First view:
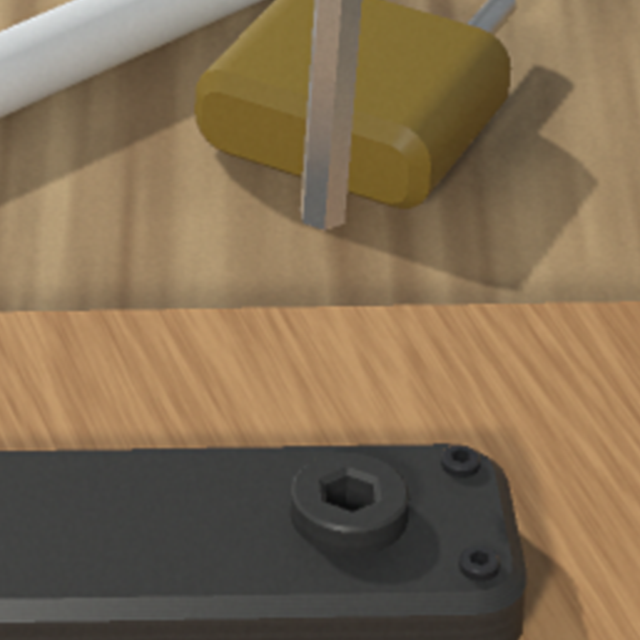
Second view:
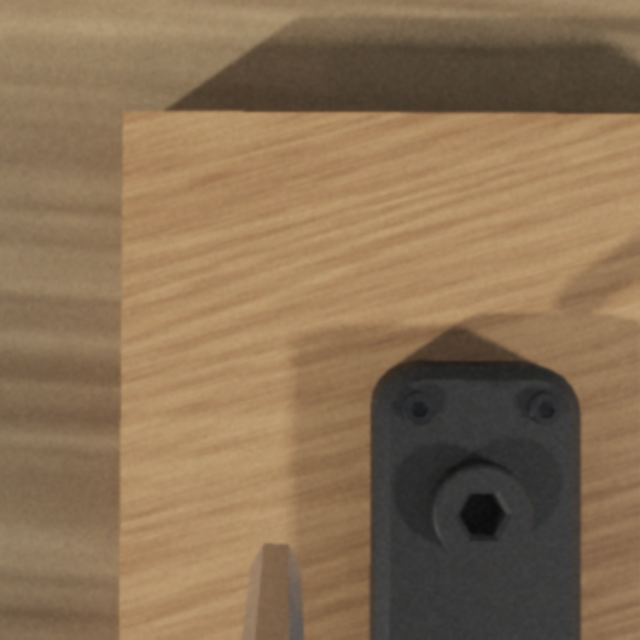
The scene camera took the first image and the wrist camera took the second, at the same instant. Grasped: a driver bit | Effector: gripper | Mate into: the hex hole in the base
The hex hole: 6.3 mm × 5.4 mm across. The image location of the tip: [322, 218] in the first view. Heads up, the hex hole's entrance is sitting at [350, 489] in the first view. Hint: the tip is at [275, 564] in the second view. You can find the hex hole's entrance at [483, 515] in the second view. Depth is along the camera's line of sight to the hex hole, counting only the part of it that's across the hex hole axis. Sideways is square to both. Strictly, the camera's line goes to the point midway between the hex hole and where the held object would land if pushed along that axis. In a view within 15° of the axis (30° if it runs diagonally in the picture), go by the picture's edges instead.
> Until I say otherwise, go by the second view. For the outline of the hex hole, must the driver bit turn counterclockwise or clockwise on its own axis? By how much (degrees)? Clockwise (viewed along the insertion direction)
0°
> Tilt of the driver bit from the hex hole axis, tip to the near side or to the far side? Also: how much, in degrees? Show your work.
If it were straight, the driver bit would be seen about 16° from end-on
It's seen about 15° from end-on
Its rear end leans 16 - 15 = 1° to the near side, so its tip points to the far side
Answer: far side, 1°
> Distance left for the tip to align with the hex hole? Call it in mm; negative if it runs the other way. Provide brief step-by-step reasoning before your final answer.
Tip at [275, 564], hex hole at [483, 515]
Gap along the axis ≈ 17.2 mm
Pushed straight in, it lands at [274, 525]
Its miss has a component of 196.1 px left
Scale that way ≈ 7.67 px/mm
Offset = 196.1 / 7.67 = 25.6 mm
Answer: -25.6
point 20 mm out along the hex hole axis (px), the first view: [356, 347]
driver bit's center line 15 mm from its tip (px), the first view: [330, 110]
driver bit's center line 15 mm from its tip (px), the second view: [274, 603]
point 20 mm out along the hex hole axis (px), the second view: [521, 559]
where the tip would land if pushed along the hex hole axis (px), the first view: [317, 336]
